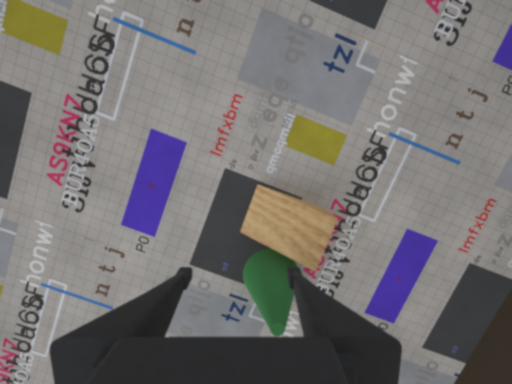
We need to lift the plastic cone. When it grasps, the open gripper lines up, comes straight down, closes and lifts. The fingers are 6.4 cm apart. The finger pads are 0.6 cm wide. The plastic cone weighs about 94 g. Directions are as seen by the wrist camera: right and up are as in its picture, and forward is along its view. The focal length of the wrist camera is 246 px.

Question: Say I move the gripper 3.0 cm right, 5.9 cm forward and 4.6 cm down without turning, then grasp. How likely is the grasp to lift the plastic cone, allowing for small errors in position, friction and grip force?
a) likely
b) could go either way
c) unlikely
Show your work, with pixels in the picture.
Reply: Open fingertips: (241, 301) and (311, 301)
Their height above the table: 4.9 cm
Way in: clear.
The fingers overlap it by 3.6 cm from their tips.
Width at the pads: 3.2 cm
Once gripped, the pads press on it about 15° from head-on.
Weight: about 94 g
Center of mass: (272, 287), 0.0 cm horizontally from the middle of where it's gripped
The pads can hold that.
Answer: a
